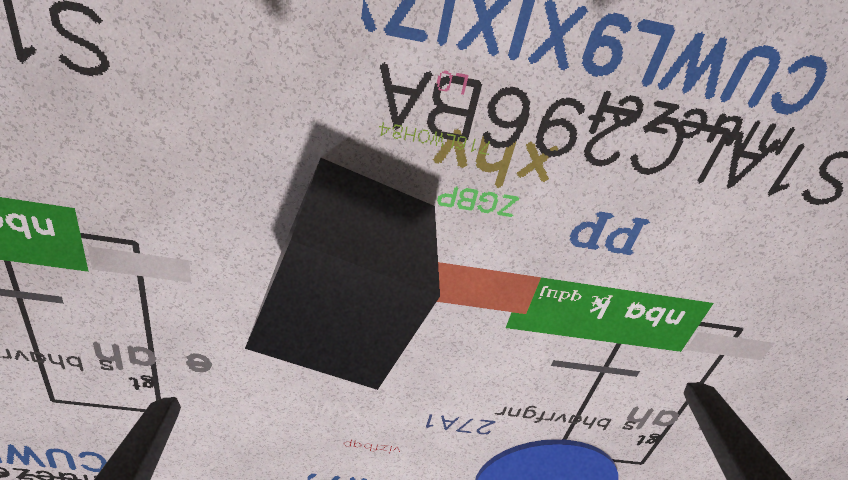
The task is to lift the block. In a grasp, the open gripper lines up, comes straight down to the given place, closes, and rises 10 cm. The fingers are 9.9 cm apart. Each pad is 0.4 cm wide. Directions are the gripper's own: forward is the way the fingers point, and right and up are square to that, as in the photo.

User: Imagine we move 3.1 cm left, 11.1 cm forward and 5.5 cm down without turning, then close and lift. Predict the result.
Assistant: It's held firmly, and lifts cleanly.
